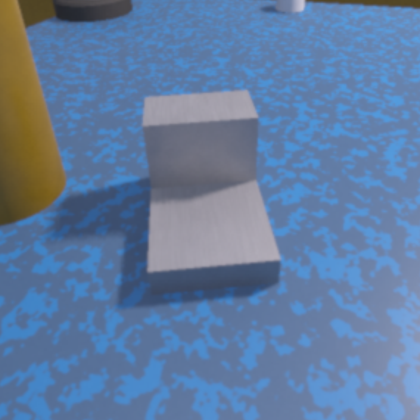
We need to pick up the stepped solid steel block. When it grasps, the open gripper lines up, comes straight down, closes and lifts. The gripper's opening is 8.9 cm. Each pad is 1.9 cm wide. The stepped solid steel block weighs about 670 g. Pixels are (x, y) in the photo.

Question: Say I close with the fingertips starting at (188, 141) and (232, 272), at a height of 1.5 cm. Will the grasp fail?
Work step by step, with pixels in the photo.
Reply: Way in: clear.
The fingers overlap it by 3.0 cm from their tips.
Width at the pads: 2.7 cm
Once gripped, the pads press on it head-on.
Weight: about 670 g
Center of mass: (203, 174), 1.2 cm horizontally from the middle of where it's gripped
The pads can hold that.
Answer: No.
